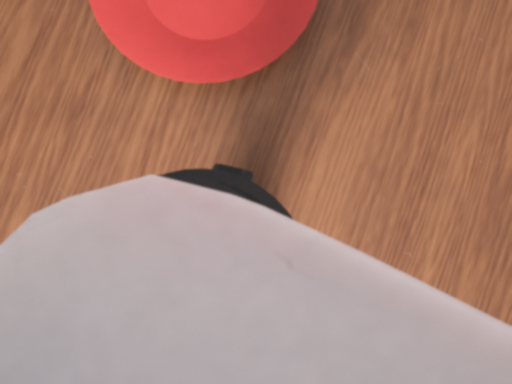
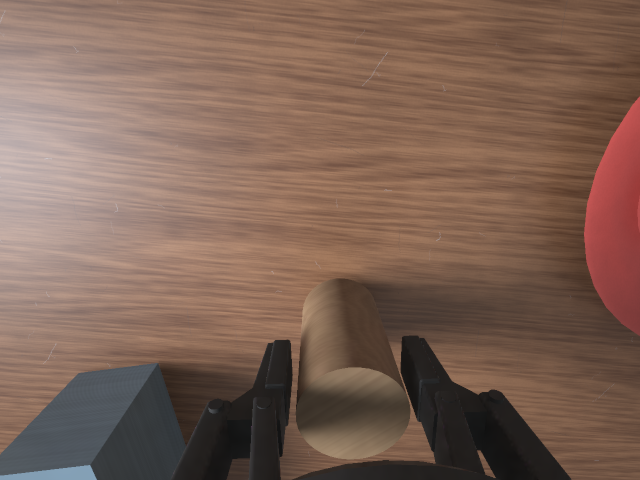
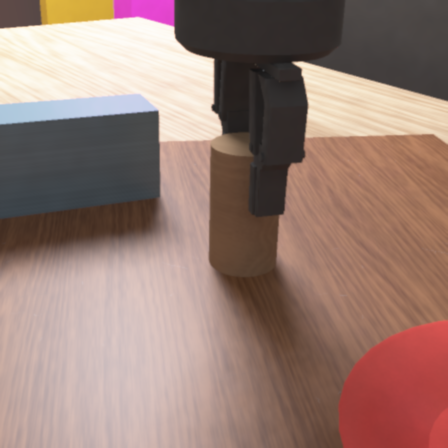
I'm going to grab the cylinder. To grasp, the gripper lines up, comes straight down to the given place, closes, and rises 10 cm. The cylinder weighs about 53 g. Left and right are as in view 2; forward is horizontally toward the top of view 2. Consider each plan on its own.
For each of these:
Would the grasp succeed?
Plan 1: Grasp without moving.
Yes
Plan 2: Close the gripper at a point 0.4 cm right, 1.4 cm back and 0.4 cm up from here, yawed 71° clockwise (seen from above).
No
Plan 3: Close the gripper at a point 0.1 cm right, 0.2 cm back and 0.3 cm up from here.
Yes
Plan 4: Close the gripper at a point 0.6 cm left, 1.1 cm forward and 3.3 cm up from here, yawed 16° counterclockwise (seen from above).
No
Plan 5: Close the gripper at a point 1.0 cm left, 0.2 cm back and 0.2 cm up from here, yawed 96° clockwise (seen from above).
Yes
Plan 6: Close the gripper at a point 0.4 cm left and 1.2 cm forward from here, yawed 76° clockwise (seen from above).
No
